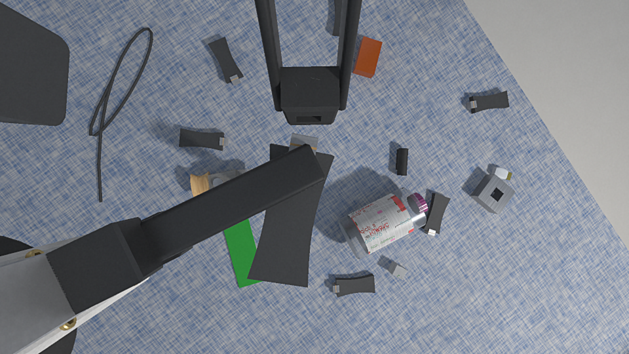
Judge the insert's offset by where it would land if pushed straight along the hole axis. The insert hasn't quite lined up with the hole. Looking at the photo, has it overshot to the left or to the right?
It has overshot to the left.

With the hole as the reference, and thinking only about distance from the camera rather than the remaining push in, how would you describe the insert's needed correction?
Further from the camera

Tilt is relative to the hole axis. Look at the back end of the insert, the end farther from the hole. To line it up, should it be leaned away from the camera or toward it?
Toward it

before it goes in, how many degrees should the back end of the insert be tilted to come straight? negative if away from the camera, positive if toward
+9°

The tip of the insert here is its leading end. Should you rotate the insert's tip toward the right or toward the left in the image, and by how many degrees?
Toward the left, 12°

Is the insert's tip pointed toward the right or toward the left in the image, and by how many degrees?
Toward the right, 12°

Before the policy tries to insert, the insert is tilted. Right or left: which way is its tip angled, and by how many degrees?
Right, 12 degrees
